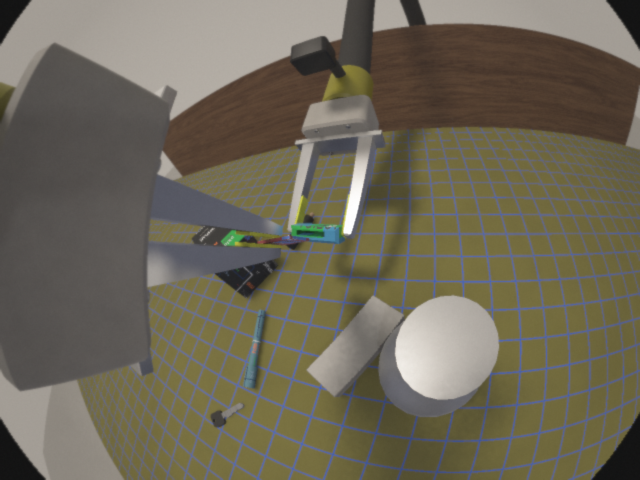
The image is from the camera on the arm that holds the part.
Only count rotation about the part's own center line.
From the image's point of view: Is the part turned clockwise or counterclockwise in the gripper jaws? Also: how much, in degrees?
Counterclockwise, 13°
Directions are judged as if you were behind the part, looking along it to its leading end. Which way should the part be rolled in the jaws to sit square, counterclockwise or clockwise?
Clockwise
